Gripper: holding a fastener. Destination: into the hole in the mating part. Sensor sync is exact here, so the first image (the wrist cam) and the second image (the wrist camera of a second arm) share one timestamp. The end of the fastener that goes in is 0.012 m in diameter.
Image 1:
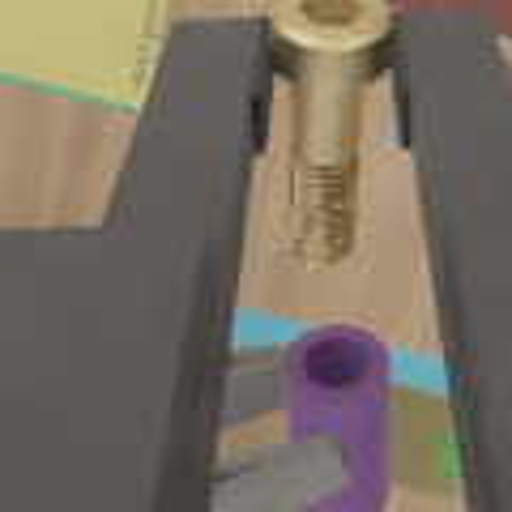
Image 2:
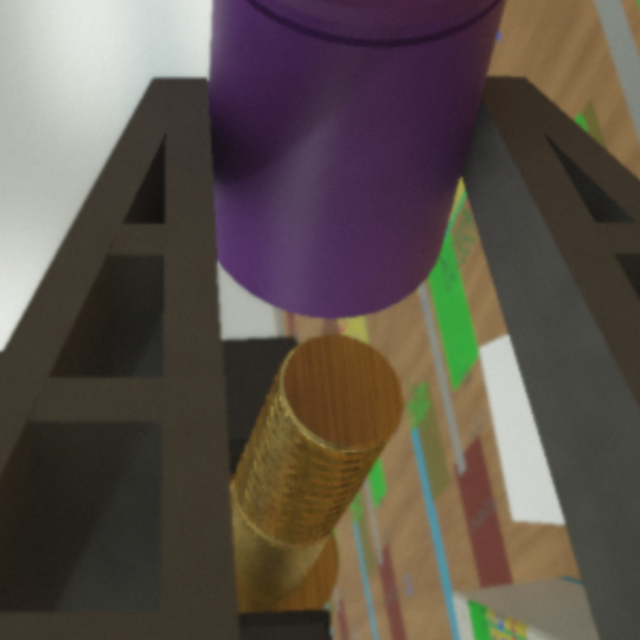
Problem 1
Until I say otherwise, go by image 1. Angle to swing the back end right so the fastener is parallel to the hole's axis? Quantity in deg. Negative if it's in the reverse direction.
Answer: -3

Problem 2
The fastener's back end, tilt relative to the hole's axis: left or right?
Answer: right

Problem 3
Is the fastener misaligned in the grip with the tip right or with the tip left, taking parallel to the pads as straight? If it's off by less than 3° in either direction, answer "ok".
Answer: left

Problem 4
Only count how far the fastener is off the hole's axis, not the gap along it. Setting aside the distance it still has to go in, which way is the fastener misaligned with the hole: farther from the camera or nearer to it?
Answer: Farther

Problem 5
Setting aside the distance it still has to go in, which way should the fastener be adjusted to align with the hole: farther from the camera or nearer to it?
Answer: Nearer

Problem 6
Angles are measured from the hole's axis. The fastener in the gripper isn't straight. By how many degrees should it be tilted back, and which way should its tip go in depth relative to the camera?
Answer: 8°, tip toward the camera

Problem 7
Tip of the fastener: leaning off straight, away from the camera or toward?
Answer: Away

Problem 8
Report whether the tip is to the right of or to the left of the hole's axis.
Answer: left

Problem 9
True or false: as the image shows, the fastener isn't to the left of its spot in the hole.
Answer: False
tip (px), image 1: (320, 246)
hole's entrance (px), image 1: (337, 361)
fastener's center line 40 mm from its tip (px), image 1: (329, 58)
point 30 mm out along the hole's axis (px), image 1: (334, 225)
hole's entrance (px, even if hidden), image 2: (323, 215)
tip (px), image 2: (342, 388)
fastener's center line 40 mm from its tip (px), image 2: (259, 549)
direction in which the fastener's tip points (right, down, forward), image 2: [0.15, -0.65, -0.74]
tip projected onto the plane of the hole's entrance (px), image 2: (371, 239)
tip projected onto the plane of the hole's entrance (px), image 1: (323, 348)
